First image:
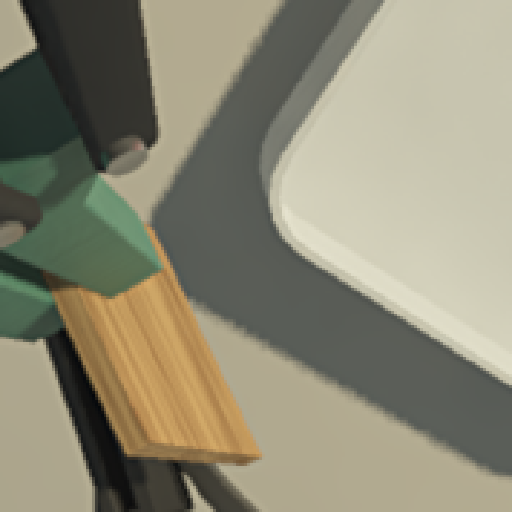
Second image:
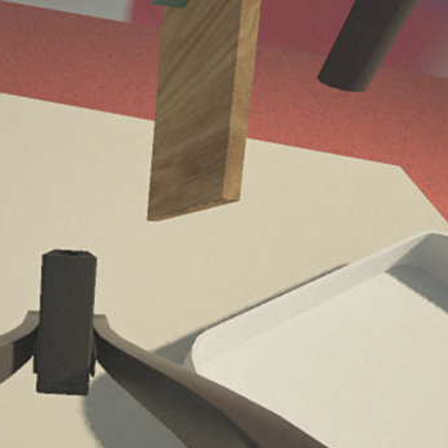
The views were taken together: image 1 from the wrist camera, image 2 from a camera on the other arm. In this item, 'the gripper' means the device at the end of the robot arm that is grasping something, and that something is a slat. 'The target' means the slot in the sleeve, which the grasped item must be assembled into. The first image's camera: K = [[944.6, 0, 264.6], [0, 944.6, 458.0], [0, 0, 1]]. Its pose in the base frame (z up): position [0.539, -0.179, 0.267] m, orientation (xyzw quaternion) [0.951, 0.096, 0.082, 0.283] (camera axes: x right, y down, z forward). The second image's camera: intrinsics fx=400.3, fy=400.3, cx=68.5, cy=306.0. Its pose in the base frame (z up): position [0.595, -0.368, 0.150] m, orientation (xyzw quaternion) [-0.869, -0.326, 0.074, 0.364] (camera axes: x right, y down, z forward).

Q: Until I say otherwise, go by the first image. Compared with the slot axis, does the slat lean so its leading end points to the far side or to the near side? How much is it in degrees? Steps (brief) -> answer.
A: If it were straight, the slat would be seen about 17° from end-on
It's seen about 19° from end-on
Its rear end leans 19 - 17 = 2° to the far side, so its leading end points to the near side
Answer: near side, 2 degrees
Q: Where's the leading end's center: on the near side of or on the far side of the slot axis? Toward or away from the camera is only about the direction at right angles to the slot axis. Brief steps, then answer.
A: The first image: leading end at (198, 346), slot at (89, 399)
The second image: leading end at (182, 213), slot at (70, 252)
Let g be the gap along the axis, d the offset away from the first image's camera, and s the offset downward in the first image
s ≈ -16.6 mm
In the first image it looks -21.0 mm out along the axis: 0.38 g + 0.92 d + 0.09 s = -21.0
In the second image it looks 12.8 mm out along the axis: 1.0 g + 0.02 d - 0.02 s = 12.8
Solving: g = 13.0 mm, d = -26.6 mm
Answer: near side
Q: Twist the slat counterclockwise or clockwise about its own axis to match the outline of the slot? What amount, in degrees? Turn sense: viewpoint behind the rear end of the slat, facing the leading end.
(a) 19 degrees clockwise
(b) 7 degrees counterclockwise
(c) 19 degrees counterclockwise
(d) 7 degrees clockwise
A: d
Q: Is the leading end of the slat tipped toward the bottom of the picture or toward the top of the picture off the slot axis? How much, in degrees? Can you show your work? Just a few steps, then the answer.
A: Leading end at (198, 346)
50 mm back along its center line: (108, 300)
If it were straight, that would be at (112, 313)
The difference has a component of 11.8 px toward the top of the picture
At about 6.34 px/mm, that's 11.8 / 6.34 = 1.9 mm
Its rear end leans asin(1.9 / 50) = 2° that way, so its leading end points toward the bottom of the picture
Answer: down, 2 degrees
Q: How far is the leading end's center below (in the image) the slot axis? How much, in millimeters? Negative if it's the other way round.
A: -16.6
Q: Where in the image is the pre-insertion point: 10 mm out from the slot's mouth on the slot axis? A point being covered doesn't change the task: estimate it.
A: (72, 396)
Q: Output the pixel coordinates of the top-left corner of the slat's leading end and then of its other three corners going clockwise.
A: (137, 239), (153, 230), (263, 457), (246, 466)
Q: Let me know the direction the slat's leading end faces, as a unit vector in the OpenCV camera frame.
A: [0.22, 0.03, 0.98]
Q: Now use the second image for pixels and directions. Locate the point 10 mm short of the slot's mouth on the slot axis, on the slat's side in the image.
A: (72, 217)
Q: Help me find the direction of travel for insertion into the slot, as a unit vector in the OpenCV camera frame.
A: [-0.06, 0.99, 0.16]
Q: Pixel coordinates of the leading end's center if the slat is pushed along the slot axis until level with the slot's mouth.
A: (177, 258)
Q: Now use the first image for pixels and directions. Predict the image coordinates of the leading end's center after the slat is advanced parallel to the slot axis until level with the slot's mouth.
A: (214, 352)
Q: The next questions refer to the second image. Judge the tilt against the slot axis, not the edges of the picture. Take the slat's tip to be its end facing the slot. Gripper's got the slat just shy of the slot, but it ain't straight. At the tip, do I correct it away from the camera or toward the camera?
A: Away
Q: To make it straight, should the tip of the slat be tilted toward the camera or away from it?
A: The tip should be tilted 2° away from the camera.
